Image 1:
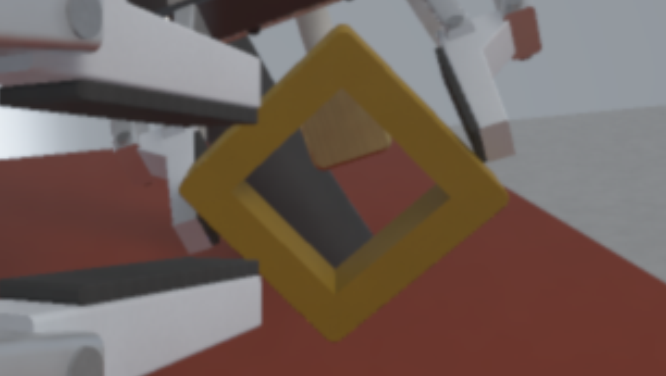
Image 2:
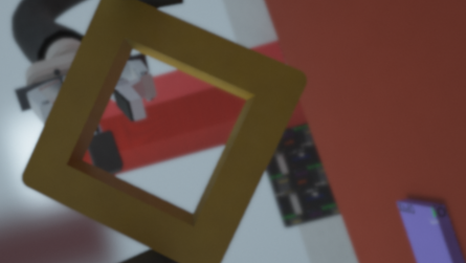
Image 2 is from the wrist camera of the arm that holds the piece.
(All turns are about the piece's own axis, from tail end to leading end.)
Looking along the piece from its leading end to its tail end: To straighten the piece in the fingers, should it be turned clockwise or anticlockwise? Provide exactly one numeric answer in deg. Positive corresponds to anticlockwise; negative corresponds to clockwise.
-25

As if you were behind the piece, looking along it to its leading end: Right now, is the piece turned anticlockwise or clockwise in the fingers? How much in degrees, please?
Clockwise, 25 degrees

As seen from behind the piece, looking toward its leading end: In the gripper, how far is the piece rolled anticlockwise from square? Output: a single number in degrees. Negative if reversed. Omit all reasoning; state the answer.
-25

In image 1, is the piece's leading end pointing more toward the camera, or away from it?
Toward
